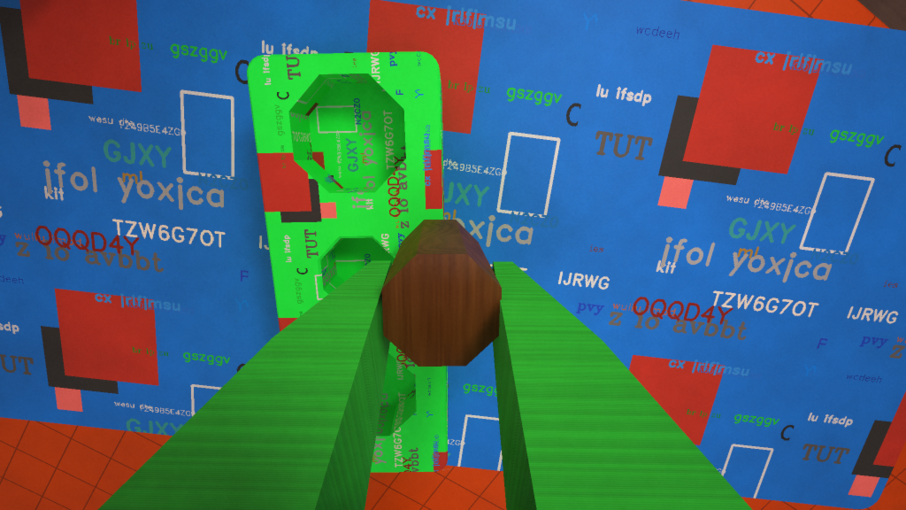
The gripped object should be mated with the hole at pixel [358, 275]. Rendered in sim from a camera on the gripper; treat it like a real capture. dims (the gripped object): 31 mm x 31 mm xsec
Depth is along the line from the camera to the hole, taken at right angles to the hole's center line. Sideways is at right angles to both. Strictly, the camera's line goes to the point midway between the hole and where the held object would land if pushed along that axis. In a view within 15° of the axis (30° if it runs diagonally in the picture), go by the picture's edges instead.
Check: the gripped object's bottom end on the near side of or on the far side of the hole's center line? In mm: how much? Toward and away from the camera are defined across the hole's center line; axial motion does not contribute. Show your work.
Tip at [440, 257], hole at [358, 275]
Gap along the axis ≈ 1.7 mm
Pushed straight in, it lands at [440, 256]
Its miss has a component of 49.2 px to the near side
Scale that way ≈ 2.3 px/mm
Offset = 49.2 / 2.3 = 21.4 mm
So: near side, 21.4 mm
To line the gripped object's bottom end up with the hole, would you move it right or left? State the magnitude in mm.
left, 28.0 mm
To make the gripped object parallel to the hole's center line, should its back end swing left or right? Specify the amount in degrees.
left, 1°
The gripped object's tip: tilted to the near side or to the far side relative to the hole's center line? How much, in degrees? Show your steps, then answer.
If it were straight, the gripped object would be seen about 14° from end-on
It's seen about 13° from end-on
Its back end leans 14 - 13 = 1° to the near side, so its tip points to the far side
So: far side, 1°
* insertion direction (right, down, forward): [0.01, -0.25, 0.97]
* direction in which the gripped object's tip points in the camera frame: [-0.02, -0.23, 0.97]
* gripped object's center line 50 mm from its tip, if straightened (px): [436, 299]
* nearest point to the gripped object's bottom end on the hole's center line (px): [357, 276]
